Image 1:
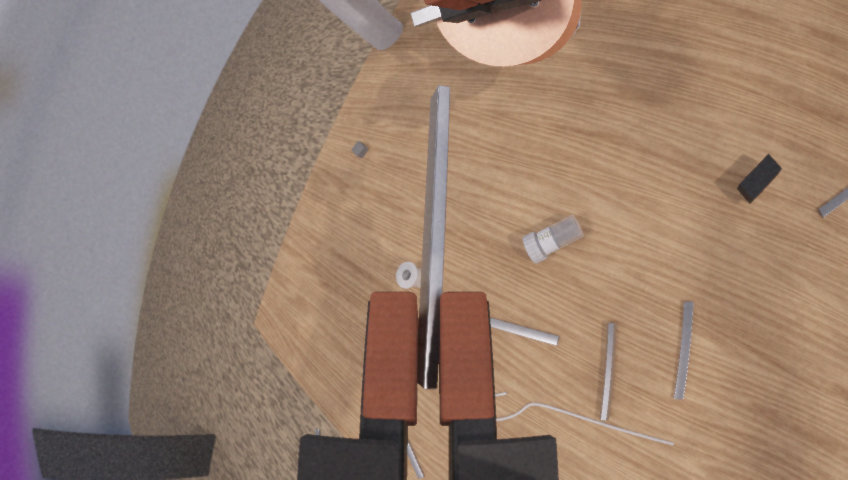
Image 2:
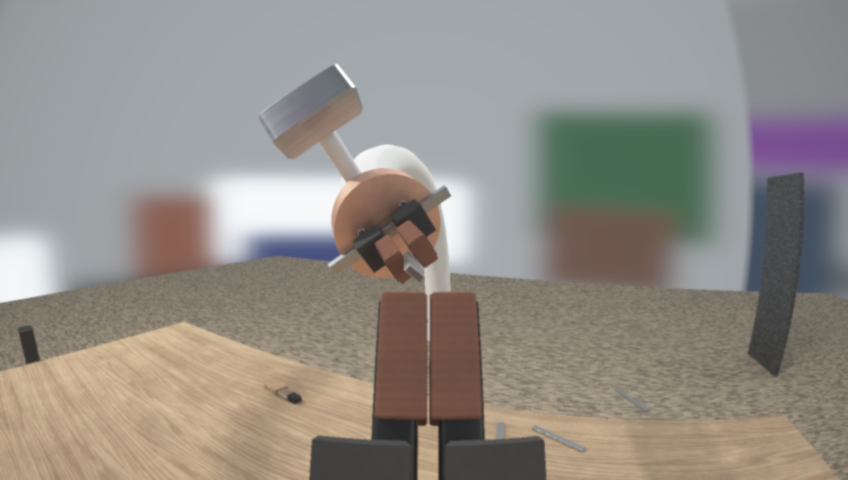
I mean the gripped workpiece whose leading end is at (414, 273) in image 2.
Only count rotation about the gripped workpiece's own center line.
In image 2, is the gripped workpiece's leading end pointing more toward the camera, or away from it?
Toward
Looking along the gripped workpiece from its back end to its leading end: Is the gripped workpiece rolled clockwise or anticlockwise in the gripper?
Clockwise
